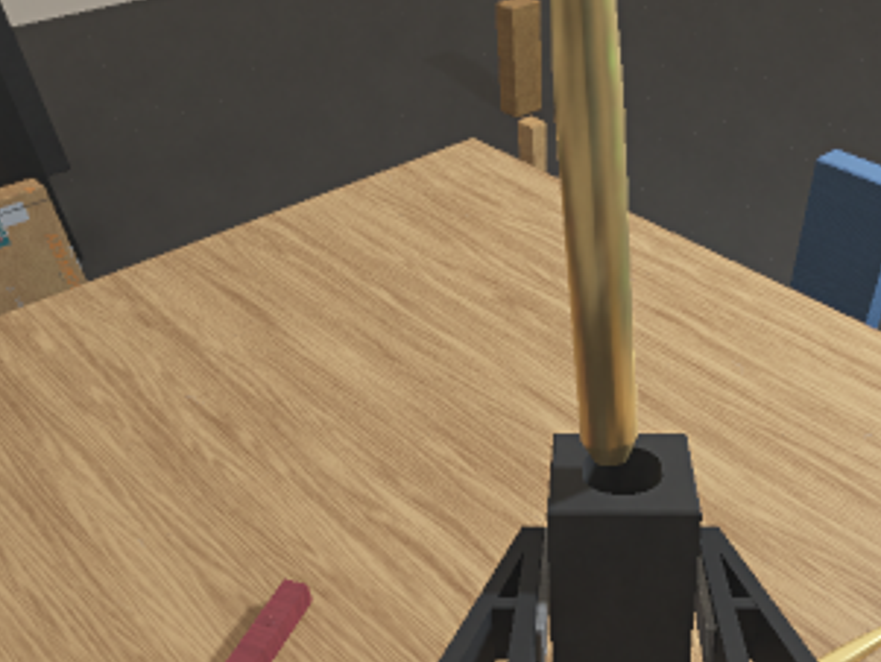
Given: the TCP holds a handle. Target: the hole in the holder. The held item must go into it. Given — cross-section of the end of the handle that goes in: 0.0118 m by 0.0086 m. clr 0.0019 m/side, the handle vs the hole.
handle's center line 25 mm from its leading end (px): (600, 293)
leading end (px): (610, 455)
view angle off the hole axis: 61 degrees
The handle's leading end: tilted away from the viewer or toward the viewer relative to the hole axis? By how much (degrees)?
toward, 3 degrees
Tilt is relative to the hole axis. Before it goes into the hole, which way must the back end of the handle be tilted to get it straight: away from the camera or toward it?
The back end must be tilted 3° toward the camera.
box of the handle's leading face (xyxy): [593, 446, 627, 465]
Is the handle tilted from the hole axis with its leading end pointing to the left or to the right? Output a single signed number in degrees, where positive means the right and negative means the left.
4
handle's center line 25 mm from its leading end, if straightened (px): (612, 295)
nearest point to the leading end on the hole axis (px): (622, 452)
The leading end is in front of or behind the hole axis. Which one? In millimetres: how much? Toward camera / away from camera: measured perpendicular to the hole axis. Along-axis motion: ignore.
in front, 1.2 mm
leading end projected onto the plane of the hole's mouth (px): (610, 473)
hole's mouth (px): (622, 469)
